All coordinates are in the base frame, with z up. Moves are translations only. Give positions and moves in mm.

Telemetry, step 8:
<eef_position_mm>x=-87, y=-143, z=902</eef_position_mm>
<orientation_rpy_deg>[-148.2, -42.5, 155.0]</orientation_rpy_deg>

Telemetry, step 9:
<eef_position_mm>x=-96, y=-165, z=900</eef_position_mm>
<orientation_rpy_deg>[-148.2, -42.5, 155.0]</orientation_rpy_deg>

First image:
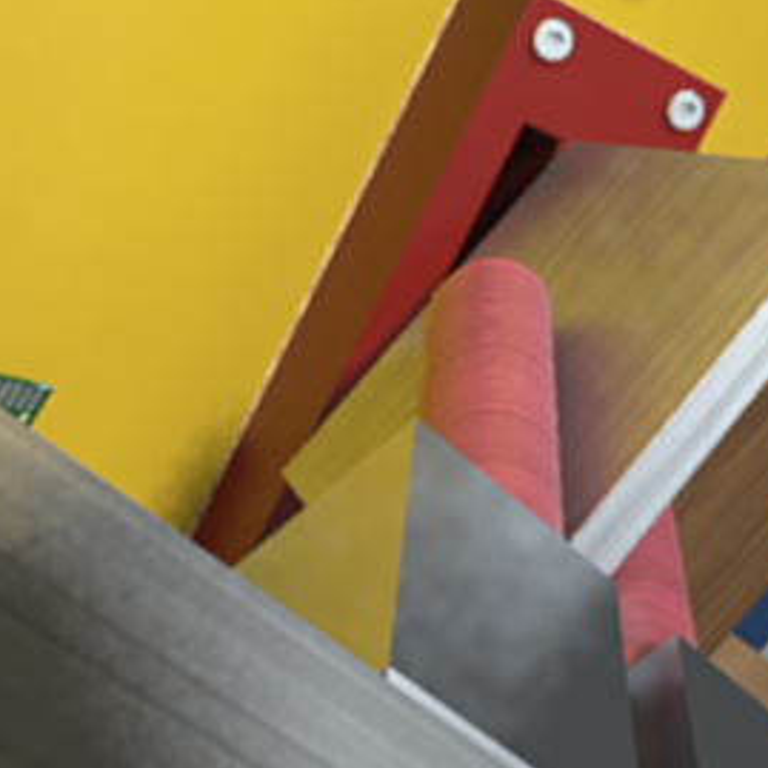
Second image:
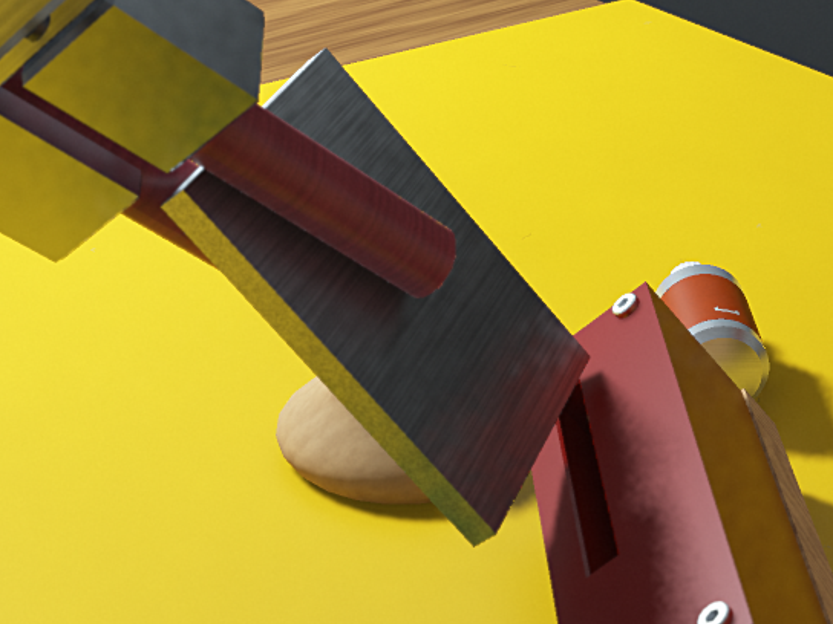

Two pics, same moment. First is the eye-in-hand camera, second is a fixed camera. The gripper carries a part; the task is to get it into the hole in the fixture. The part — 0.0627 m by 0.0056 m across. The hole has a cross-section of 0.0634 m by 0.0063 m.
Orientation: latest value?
[-148.2, -42.5, 155.0]
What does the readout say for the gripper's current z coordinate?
900 mm
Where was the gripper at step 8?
x=-87, y=-143, z=902
